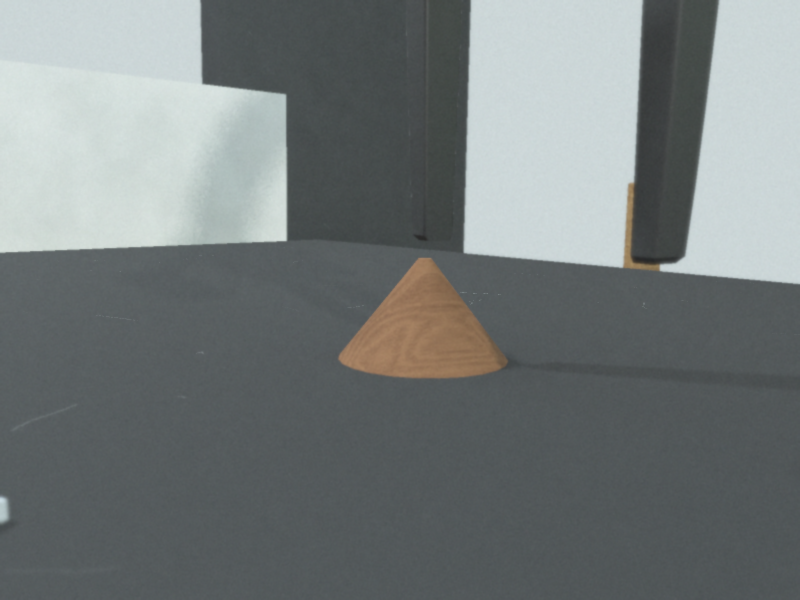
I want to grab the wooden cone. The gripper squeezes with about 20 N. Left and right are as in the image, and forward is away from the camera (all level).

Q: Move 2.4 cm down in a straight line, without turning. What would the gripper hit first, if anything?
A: The wooden cone
